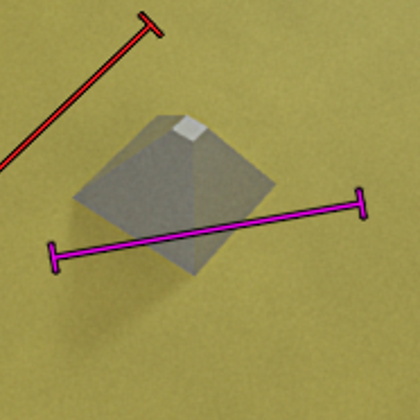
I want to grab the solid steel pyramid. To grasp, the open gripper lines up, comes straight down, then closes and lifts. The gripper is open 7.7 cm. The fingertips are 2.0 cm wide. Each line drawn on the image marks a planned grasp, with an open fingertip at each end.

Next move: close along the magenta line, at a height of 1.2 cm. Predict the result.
It slips out as the fingers close.
